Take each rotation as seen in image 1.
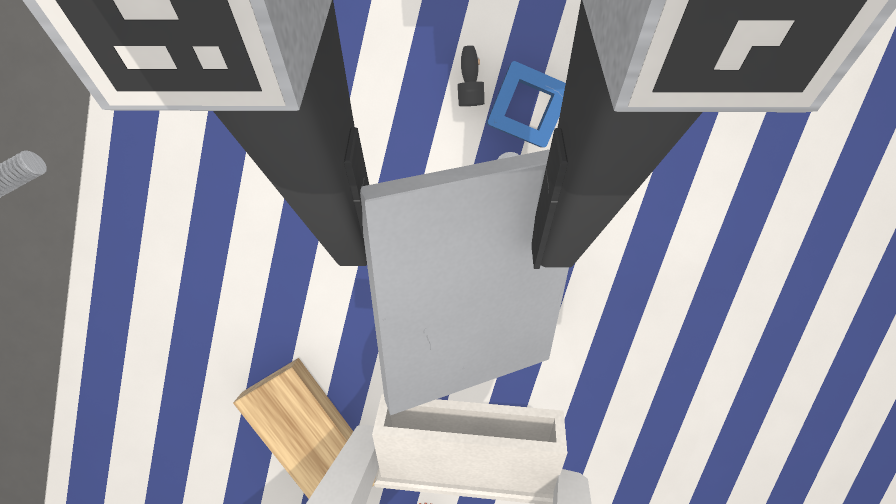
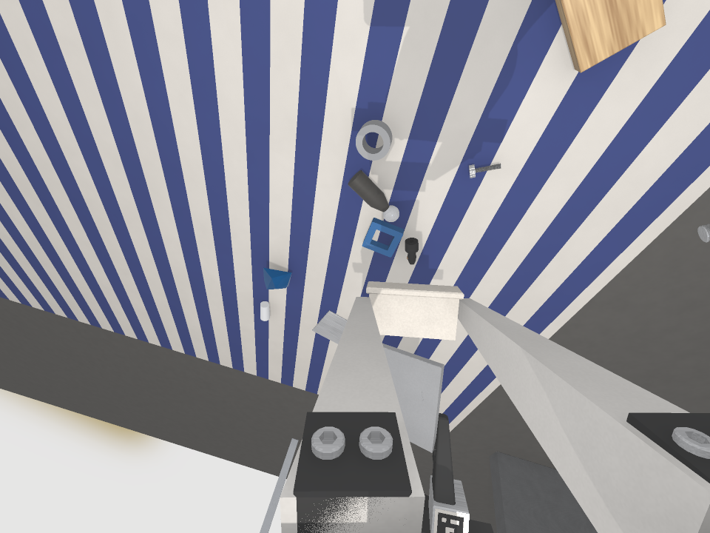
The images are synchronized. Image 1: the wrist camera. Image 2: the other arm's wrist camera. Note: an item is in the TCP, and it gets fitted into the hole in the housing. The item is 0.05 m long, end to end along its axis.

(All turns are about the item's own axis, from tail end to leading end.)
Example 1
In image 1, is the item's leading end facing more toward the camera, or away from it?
Away

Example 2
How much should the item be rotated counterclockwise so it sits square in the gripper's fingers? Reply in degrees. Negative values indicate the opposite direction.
-24
